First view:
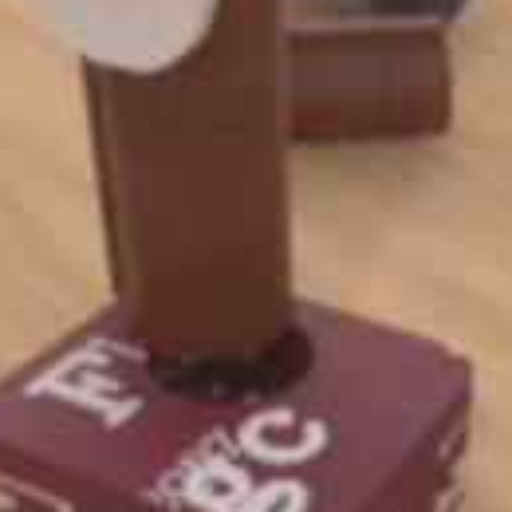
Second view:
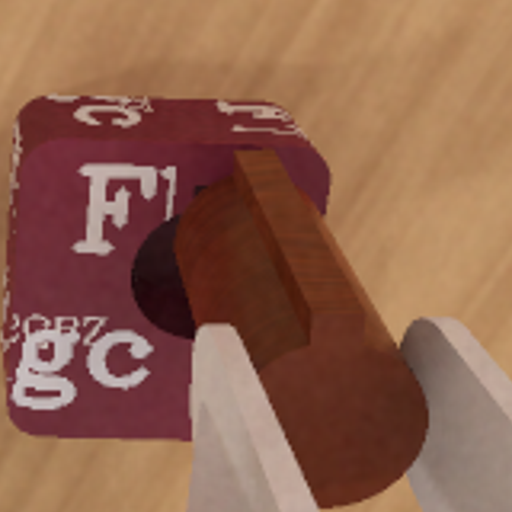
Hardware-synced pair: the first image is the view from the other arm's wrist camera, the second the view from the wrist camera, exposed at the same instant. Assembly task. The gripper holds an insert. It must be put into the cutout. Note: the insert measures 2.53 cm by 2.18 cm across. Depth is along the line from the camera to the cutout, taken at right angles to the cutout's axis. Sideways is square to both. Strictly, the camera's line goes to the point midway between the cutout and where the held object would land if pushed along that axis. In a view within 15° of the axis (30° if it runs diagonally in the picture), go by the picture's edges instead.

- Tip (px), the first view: [214, 310]
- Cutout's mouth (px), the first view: [231, 354]
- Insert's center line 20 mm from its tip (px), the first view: [203, 180]
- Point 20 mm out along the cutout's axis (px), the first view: [226, 219]
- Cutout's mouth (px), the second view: [203, 275]
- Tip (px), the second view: [248, 240]
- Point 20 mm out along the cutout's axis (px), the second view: [231, 339]
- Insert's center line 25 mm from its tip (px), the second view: [282, 319]
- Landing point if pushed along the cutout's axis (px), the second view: [246, 236]
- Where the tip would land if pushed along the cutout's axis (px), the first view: [214, 320]
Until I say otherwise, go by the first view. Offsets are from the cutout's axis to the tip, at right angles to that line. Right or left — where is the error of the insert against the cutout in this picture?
Left
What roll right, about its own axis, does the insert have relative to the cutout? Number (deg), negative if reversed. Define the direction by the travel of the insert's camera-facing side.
4
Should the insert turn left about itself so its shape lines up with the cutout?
Yes
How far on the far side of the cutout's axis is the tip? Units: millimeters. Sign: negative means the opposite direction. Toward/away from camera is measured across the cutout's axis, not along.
8
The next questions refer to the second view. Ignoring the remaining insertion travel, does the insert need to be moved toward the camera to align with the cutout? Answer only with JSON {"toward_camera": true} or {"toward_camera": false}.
{"toward_camera": false}
